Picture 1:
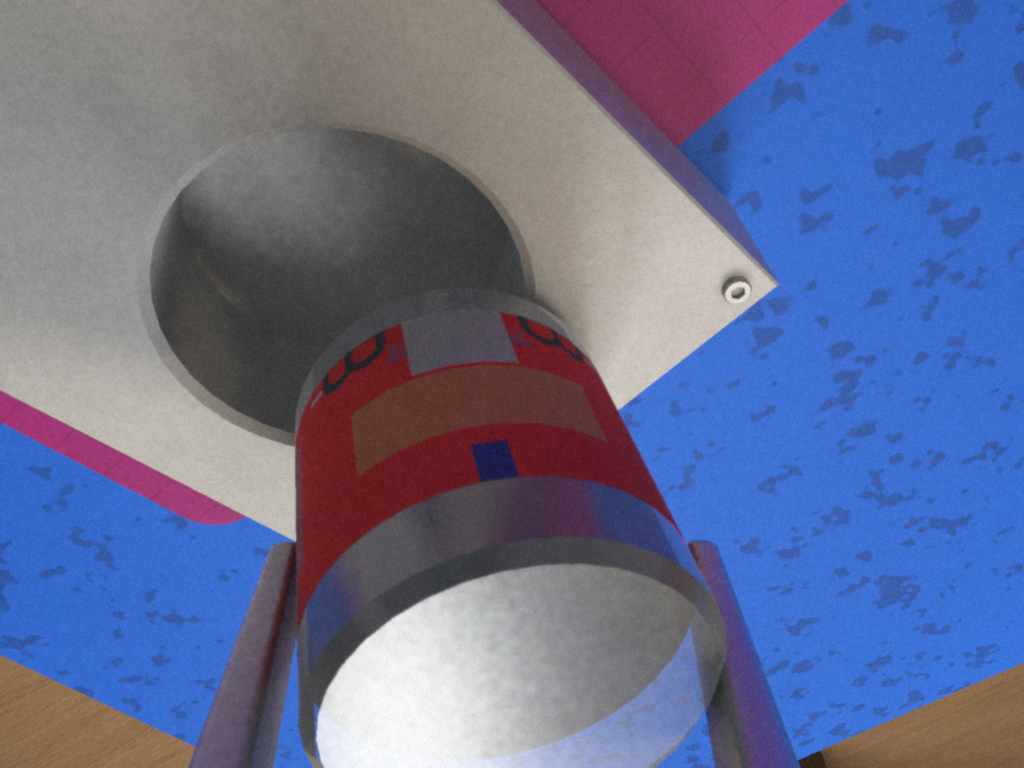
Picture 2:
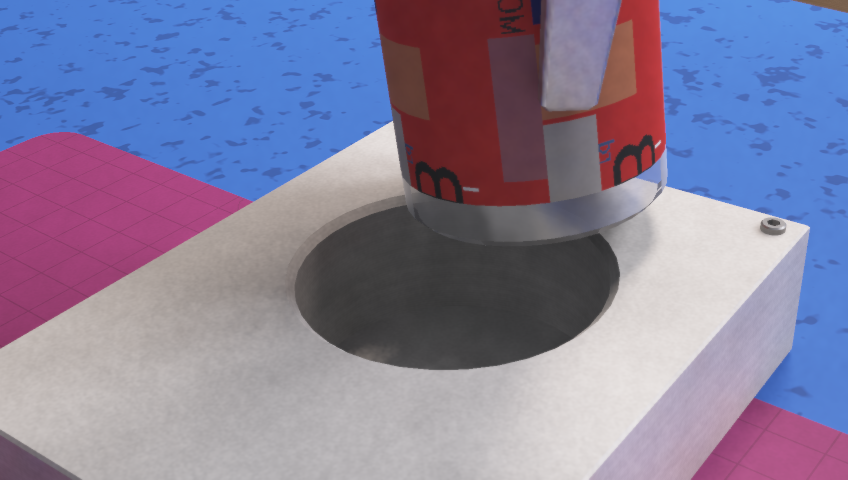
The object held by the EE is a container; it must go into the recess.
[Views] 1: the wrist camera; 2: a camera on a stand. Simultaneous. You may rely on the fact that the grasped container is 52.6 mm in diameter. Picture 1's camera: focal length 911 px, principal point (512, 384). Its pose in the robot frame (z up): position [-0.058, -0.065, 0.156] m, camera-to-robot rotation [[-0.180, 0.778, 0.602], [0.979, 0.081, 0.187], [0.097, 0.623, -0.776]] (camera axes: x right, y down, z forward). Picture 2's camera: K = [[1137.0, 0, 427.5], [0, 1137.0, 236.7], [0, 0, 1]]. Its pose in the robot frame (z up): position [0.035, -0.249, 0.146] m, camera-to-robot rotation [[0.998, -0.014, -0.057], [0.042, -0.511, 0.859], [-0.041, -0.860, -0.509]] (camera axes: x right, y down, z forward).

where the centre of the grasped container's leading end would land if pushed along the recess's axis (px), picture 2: (535, 215)
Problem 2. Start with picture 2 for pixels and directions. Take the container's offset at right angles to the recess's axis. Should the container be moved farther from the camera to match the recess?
No
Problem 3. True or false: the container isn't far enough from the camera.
False
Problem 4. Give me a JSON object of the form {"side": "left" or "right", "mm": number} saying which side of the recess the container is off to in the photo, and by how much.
{"side": "right", "mm": 16.7}
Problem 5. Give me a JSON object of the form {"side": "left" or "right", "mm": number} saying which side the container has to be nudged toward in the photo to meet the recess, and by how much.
{"side": "left", "mm": 16.7}
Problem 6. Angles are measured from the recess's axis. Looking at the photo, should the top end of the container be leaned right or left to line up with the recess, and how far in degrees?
Right, 5.6°
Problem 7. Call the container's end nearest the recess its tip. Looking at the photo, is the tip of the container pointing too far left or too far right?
It's pointing too far right.
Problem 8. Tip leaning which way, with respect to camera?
Toward the camera.
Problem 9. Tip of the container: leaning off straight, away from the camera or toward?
Toward
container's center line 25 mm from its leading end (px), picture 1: (474, 513)
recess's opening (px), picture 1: (342, 309)
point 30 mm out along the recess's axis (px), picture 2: (446, 125)
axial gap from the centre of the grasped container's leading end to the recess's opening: 5.4 mm
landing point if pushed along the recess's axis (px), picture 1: (449, 397)
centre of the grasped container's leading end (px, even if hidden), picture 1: (450, 417)
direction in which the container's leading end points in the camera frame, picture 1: [-0.20, -0.55, 0.81]
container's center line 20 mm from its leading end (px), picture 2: (526, 99)
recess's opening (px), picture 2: (451, 268)
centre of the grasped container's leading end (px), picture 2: (535, 192)
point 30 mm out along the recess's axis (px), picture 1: (331, 430)
